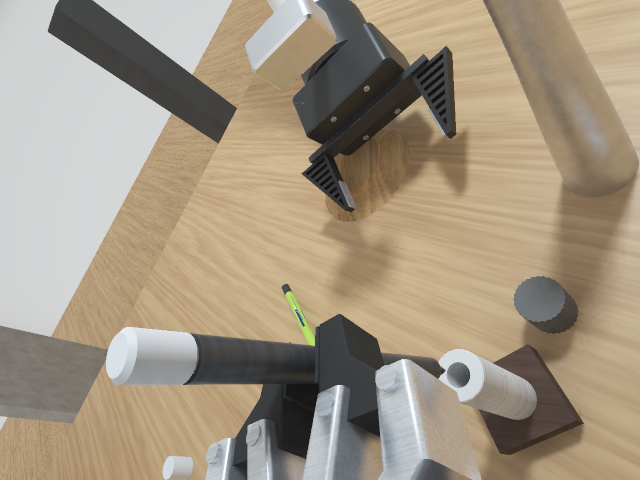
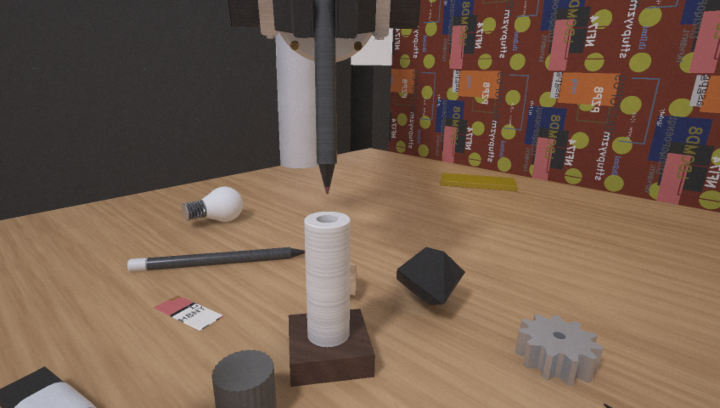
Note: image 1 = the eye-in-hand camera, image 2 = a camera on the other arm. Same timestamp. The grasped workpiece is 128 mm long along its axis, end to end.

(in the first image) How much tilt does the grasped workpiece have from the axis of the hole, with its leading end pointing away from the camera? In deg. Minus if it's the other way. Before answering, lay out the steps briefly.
Leading end at (444, 370)
50 mm back along its center line: (376, 367)
If it were straight, that would be at (368, 340)
The difference has a component of 15.5 px nearer to the camera
At about 2.6 px/mm, that's 15.5 / 2.6 = 6.0 mm
Its back end leans asin(6.0 / 50) = 7° that way, so its leading end points further from the camera
Final answer: 7

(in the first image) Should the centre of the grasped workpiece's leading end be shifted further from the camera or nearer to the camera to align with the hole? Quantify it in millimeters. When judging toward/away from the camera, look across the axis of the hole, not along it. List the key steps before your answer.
The first image: leading end at (444, 370), hole at (458, 374)
The second image: leading end at (327, 194), hole at (327, 218)
Let g be the gap along the axis, d the offset away from the first image's camera, and s the offset downward in the first image
s ≈ 0.4 mm
In the first image it looks 5.1 mm out along the axis: 0.46 g + 0.89 d = 5.1
In the second image it looks 11.2 mm out along the axis: 0.94 g - 0.23 d + 0.26 s = 11.2
Solving: g = 11.7 mm, d = -0.3 mm
Final answer: Further, 0.3 mm

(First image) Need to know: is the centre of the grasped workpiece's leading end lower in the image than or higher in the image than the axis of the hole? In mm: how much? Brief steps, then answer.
Leading end at (444, 370), hole at (458, 374)
Gap along the axis ≈ 11.7 mm
Pushed straight in, it lands at (458, 376)
Its miss has a component of 1.1 px toward the bottom of the picture
Scale that way ≈ 2.47 px/mm
Offset = 1.1 / 2.47 = 0.4 mm
Final answer: Lower, 0.4 mm
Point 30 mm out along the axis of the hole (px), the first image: (420, 359)
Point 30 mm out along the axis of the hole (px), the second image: (326, 154)
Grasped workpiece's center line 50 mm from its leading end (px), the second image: (325, 79)
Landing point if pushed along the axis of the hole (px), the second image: (327, 218)
